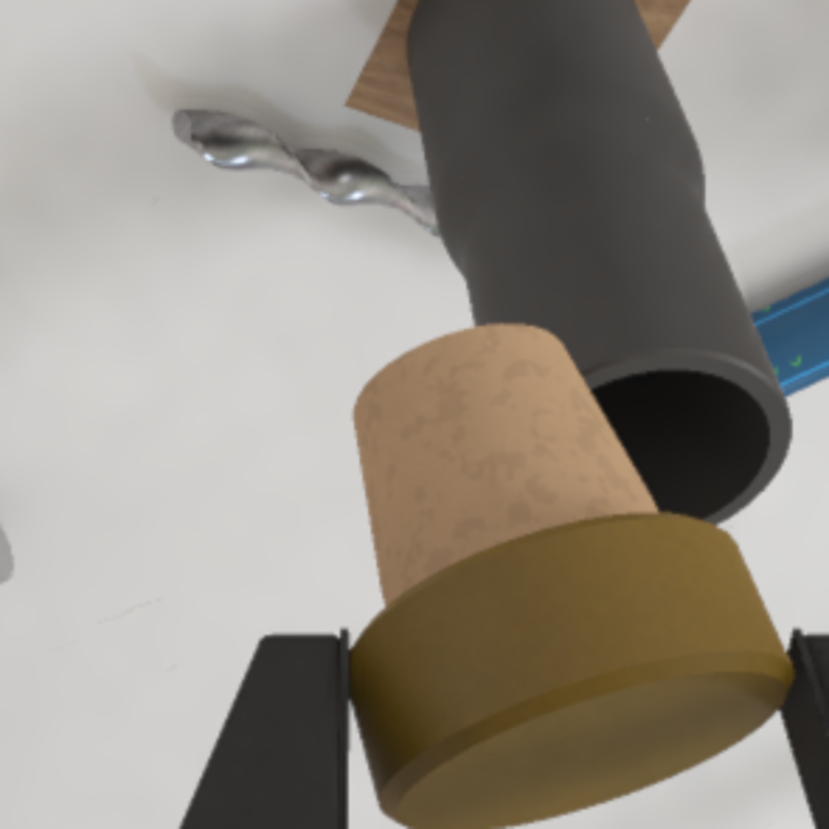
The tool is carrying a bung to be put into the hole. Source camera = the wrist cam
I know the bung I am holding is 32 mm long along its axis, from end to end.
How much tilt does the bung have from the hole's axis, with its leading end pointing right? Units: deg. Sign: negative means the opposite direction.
-6.9
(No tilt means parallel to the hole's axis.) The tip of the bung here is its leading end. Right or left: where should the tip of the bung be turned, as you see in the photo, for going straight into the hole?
right
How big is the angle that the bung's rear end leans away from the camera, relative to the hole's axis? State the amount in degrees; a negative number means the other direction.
16.9
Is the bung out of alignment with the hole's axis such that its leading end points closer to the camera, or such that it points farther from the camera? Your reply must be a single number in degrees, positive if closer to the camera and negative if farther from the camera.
16.9
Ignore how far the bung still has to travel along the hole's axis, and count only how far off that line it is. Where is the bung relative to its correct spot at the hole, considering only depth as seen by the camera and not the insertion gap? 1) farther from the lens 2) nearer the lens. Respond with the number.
2
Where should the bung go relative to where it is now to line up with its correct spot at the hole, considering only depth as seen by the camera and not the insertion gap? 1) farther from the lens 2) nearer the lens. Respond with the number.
1
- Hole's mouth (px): [648, 458]
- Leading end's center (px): [460, 390]
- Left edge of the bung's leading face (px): [356, 427]
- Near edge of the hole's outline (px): [632, 374]
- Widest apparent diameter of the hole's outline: 247 px
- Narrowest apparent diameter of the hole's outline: 161 px
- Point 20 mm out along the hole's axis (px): [700, 630]
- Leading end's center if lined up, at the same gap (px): [662, 505]
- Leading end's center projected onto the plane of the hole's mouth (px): [451, 342]
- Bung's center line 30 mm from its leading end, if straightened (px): [514, 695]
